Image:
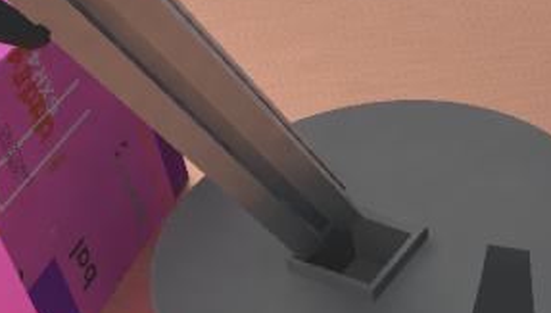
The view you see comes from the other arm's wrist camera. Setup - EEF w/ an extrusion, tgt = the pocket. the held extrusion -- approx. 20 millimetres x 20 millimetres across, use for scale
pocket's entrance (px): x=357, y=242
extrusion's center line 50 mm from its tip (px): x=218, y=115
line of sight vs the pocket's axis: 47.8°
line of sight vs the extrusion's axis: 42.1°
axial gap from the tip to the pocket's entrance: 5 mm
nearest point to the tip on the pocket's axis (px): x=355, y=228
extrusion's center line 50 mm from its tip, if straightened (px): x=289, y=64
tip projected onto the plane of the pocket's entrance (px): x=323, y=229
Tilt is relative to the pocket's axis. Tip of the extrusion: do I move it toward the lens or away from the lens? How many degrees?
Toward the lens, 13.0°
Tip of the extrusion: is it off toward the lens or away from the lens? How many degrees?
Away from the lens, 13.0°
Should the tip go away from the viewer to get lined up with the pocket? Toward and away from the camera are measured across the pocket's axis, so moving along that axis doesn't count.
no
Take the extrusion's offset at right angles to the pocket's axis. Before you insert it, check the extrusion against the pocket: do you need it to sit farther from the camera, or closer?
Closer
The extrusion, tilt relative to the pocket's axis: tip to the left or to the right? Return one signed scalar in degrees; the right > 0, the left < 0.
21.2
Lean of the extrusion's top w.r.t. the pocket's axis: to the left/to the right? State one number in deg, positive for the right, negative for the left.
-21.2
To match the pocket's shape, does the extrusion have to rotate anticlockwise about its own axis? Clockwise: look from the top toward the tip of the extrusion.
yes
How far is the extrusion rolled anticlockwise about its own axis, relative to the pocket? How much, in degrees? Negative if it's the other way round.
-35.0
